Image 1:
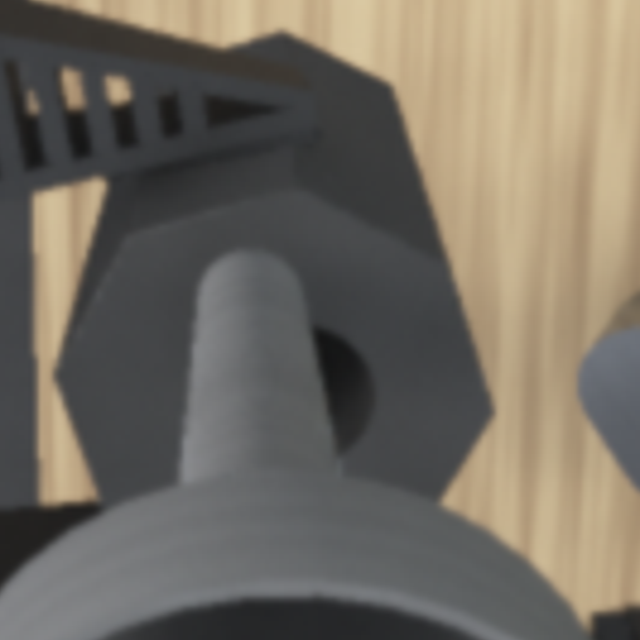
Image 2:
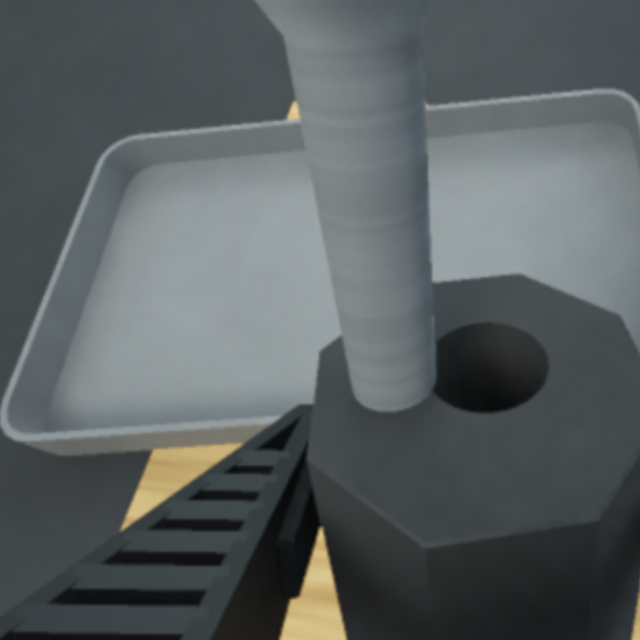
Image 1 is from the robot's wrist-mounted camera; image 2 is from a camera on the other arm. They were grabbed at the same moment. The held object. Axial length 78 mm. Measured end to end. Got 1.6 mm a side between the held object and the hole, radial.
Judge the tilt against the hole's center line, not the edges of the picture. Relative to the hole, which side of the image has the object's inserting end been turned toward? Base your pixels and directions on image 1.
Left
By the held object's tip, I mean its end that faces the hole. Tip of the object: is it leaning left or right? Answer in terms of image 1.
Left.
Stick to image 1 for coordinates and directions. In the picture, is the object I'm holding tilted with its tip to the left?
Yes
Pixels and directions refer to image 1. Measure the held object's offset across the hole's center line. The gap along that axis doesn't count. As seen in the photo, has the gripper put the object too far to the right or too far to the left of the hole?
It has put it too far to the left.
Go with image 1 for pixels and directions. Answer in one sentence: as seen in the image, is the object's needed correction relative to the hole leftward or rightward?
Its needed correction is rightward.
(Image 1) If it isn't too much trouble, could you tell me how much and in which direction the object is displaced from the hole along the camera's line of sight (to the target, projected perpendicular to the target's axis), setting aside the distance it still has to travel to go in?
11.2 mm toward the camera
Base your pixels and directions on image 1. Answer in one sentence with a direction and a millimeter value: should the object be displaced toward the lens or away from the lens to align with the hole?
It should be displaced 11.2 mm away from the lens.
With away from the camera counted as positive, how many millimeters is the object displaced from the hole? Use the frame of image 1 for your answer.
-11.2 mm
